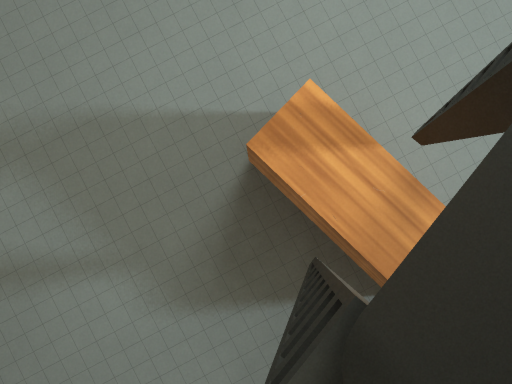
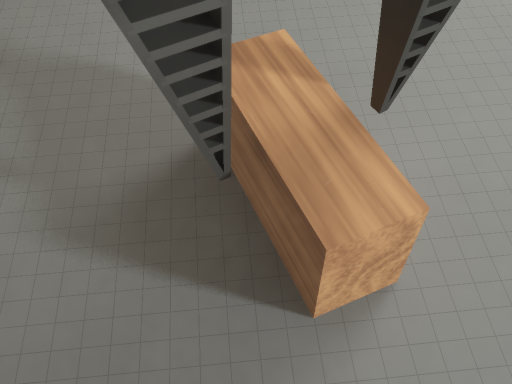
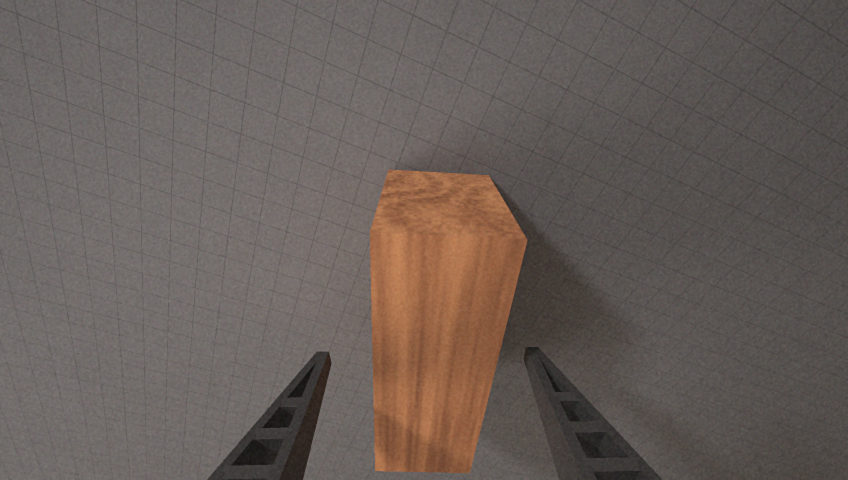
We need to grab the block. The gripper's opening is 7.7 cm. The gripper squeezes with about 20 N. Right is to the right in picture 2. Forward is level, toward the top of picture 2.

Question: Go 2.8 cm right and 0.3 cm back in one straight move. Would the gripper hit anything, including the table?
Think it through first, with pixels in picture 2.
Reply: Path of the gripper's tip: [304, 139] to [368, 143]
Height above the table: 4.6 cm to 4.6 cm
After 1.8 cm, a finger hits the block at [274, 163].
Answer: Yes
